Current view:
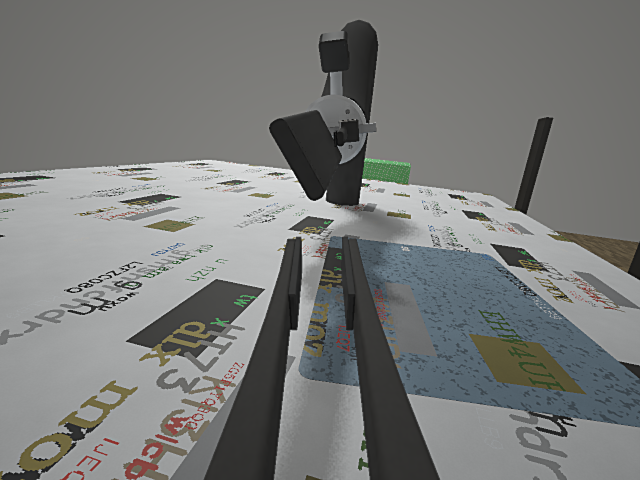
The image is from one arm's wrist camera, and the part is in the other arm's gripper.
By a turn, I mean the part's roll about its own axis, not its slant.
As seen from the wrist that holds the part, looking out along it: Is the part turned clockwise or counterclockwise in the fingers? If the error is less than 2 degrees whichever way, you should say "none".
Clockwise
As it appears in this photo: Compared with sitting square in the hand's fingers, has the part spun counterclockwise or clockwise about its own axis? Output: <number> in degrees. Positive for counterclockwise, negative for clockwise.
23
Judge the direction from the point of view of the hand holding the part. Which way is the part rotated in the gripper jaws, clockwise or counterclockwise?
Clockwise
